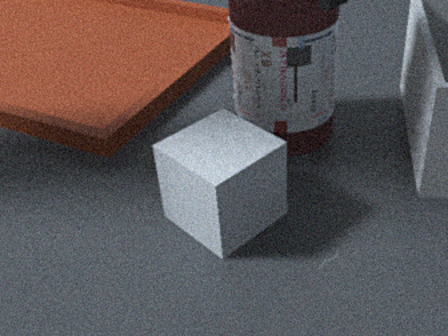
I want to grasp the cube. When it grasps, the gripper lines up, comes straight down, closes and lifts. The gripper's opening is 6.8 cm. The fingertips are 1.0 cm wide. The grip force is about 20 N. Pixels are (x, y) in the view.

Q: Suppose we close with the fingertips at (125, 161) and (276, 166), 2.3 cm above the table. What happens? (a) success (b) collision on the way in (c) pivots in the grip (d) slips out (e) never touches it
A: b
